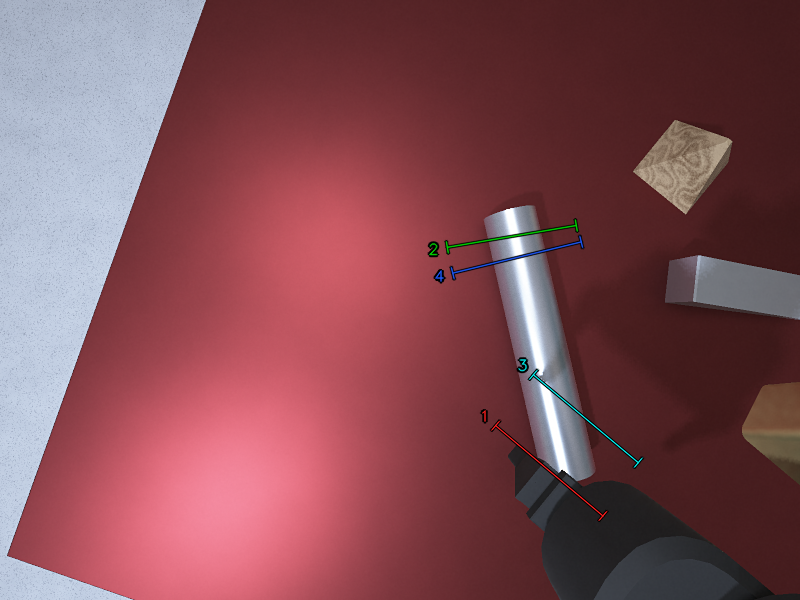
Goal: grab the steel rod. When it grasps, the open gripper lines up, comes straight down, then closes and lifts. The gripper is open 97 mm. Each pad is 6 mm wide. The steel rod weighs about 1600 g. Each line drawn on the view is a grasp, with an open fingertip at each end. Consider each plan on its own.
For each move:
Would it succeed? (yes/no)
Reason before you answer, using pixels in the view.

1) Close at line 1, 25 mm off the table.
Open fingertips: (495, 425) and (602, 515)
Way in: clear.
The fingers overlap it by 10 mm from their tips.
They meet a corner or a slope.
That's too steep for friction to hold.
Answer: no

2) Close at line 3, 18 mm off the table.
Open fingertips: (533, 374) and (638, 462)
Way in: a finger hits the steel rod at (543, 372).
Answer: no
